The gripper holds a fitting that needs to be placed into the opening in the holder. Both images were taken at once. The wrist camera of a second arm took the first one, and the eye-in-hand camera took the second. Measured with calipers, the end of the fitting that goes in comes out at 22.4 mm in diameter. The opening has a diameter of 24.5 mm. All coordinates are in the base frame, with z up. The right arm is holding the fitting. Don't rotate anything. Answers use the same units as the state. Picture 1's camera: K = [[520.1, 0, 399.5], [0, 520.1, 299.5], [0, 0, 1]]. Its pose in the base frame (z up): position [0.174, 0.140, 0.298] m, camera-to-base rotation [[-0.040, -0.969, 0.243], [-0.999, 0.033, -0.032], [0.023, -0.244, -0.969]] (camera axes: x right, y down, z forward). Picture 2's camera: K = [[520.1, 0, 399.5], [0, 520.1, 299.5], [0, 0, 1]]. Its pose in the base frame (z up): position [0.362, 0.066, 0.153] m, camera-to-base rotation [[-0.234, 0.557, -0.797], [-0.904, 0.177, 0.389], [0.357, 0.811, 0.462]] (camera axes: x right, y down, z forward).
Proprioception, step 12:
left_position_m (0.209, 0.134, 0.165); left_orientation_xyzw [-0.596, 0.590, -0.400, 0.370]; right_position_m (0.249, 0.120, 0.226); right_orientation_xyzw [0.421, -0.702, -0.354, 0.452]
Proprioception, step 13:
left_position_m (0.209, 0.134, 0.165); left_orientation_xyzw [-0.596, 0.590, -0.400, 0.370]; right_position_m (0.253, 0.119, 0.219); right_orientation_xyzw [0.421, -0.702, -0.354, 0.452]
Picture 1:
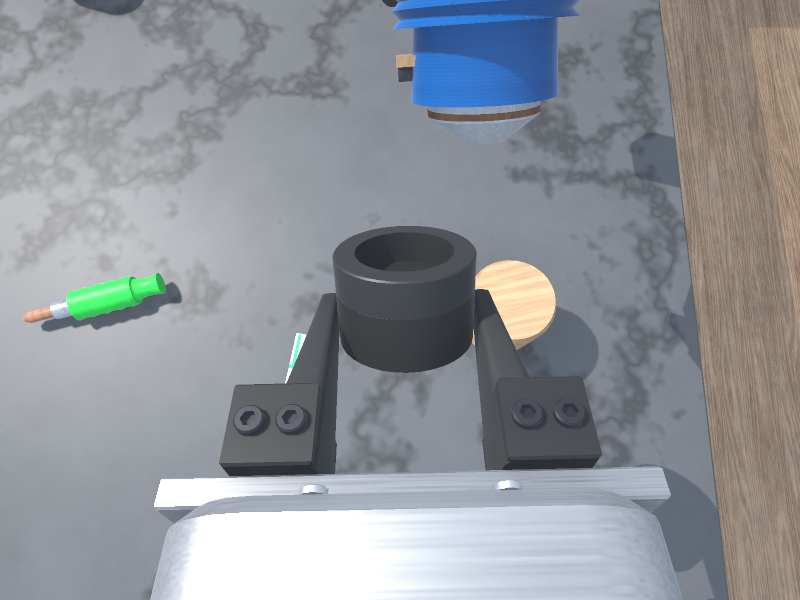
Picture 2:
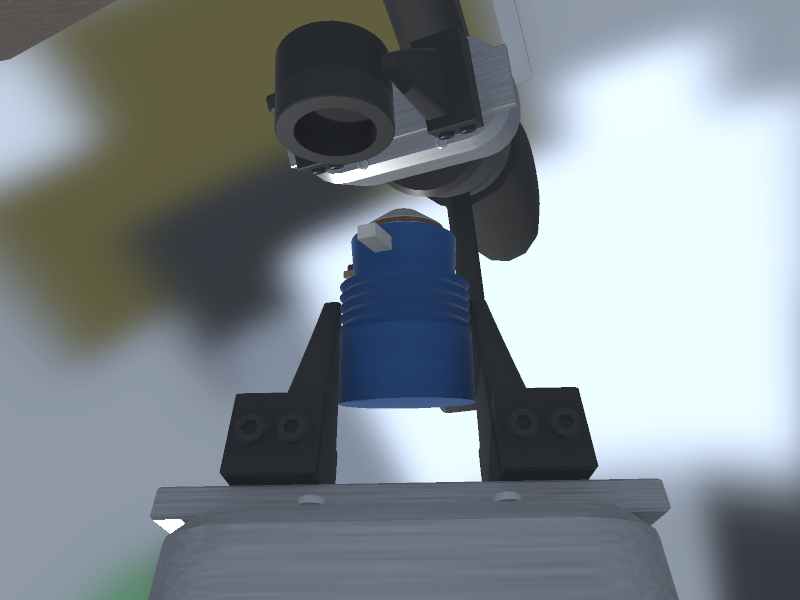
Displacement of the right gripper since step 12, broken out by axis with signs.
(0.004, -0.001, -0.007)
